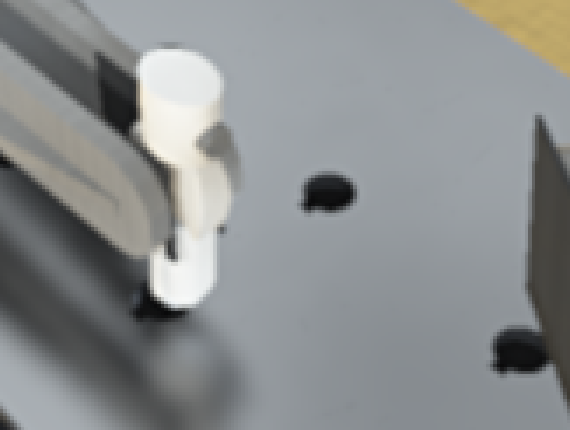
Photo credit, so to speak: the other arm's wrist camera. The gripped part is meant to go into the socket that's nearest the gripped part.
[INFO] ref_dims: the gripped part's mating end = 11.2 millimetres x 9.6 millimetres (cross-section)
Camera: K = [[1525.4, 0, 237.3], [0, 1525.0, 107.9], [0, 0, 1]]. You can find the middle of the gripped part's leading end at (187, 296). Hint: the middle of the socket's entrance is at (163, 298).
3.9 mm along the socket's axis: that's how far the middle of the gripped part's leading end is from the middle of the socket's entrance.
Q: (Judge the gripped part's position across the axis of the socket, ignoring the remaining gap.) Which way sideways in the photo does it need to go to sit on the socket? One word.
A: left

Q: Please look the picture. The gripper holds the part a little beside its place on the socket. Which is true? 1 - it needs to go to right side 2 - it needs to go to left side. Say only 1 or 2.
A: 2

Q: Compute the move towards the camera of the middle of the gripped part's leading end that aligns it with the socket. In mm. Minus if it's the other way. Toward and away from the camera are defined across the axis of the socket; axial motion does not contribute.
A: -3.1

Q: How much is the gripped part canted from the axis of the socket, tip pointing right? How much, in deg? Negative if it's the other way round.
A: 0

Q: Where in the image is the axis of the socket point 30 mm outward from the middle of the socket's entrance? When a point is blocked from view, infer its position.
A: (157, 179)

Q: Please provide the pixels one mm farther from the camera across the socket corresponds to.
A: 4.4

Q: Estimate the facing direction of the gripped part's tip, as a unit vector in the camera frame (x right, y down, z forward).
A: [0.00, 0.73, 0.69]

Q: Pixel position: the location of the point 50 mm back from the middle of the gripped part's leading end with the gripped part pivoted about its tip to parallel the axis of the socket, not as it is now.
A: (180, 82)

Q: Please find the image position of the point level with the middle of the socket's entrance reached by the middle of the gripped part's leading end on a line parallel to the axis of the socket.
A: (187, 310)
